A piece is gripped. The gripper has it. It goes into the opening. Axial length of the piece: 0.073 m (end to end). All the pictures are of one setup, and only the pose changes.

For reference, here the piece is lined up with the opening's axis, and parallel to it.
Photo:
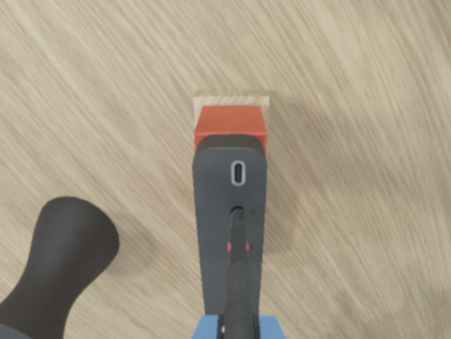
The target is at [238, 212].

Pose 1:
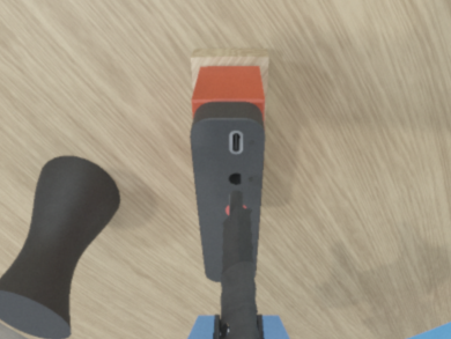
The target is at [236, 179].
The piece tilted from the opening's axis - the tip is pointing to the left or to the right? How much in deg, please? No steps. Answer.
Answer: 1° left
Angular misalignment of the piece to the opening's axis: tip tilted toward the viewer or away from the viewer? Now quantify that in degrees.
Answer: 0°
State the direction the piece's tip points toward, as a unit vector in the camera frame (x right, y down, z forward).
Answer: [-0.01, -0.69, 0.72]
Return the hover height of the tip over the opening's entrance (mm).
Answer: 11.7

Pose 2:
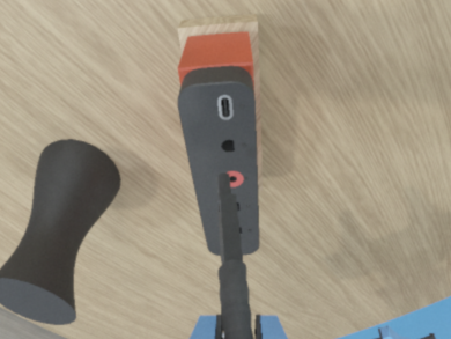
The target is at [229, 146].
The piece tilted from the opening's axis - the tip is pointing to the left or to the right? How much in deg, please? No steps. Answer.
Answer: 4° left
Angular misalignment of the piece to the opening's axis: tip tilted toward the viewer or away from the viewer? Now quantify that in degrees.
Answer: 7° toward
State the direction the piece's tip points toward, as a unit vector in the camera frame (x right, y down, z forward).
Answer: [-0.08, -0.81, 0.58]
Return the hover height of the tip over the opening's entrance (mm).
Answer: 17.8

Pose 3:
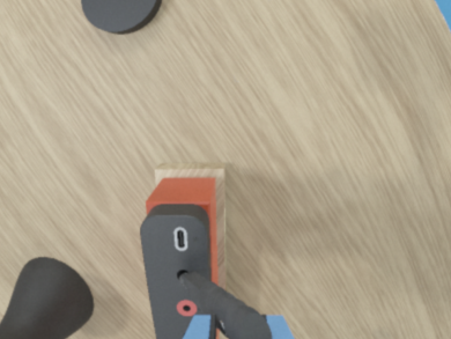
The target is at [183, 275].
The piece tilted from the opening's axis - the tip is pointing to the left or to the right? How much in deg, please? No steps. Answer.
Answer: 16° left
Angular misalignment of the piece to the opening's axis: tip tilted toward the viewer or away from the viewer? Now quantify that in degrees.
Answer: 25° away
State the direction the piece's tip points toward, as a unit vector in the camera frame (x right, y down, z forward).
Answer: [-0.38, -0.01, 0.93]
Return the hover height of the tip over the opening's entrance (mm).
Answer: 3.2

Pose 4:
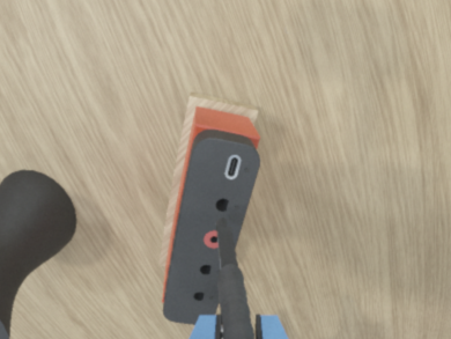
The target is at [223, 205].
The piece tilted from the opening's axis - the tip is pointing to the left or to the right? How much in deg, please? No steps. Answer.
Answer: 0°
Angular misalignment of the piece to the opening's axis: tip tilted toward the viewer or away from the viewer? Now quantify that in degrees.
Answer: 0°
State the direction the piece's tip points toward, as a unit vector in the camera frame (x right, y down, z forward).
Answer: [-0.10, -0.47, 0.87]
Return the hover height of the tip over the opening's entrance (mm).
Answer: 10.0

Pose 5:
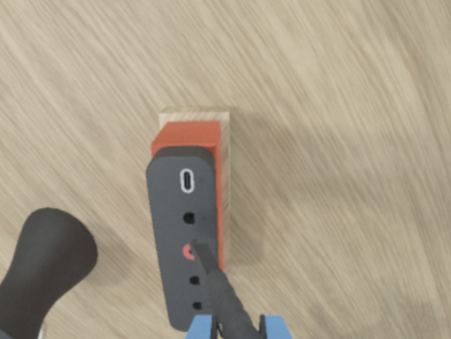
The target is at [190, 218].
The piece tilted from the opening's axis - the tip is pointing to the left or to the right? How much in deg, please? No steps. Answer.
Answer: 14° left
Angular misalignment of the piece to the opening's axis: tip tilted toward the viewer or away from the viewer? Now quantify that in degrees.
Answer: 14° away
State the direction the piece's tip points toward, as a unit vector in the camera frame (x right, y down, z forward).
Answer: [-0.29, -0.30, 0.91]
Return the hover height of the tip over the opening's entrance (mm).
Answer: 10.7
